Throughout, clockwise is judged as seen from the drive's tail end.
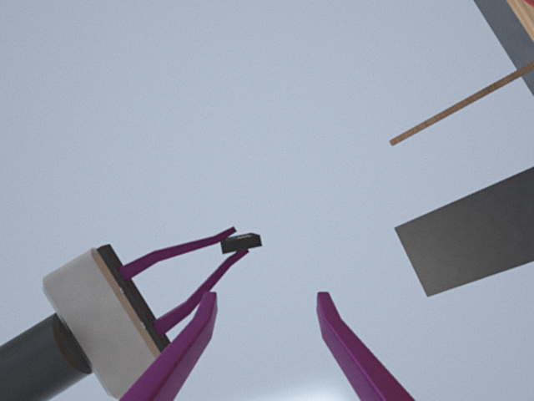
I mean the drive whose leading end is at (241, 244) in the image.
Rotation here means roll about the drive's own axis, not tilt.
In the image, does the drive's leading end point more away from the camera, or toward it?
Toward

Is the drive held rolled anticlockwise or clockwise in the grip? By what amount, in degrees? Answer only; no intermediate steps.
21° anticlockwise
